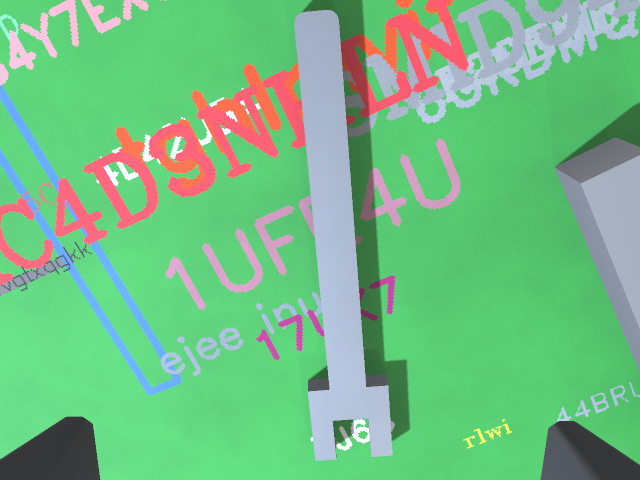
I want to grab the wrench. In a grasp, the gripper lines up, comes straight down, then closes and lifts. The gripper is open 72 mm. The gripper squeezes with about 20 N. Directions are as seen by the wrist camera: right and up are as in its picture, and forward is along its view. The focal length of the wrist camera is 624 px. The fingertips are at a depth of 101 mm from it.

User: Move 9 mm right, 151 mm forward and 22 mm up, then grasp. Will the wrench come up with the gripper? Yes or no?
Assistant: Yes

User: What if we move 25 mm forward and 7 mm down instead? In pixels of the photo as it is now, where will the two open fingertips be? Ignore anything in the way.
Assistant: [140, 448] and [499, 452]

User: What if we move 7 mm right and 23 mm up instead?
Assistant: [142, 314] and [588, 318]

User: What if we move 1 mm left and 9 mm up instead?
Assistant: [90, 398] and [536, 402]

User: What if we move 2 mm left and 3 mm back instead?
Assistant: [78, 464] and [538, 468]

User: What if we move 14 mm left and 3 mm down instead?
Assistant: [8, 473] and [454, 477]

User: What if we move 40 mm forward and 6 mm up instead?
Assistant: [161, 366] and [479, 369]
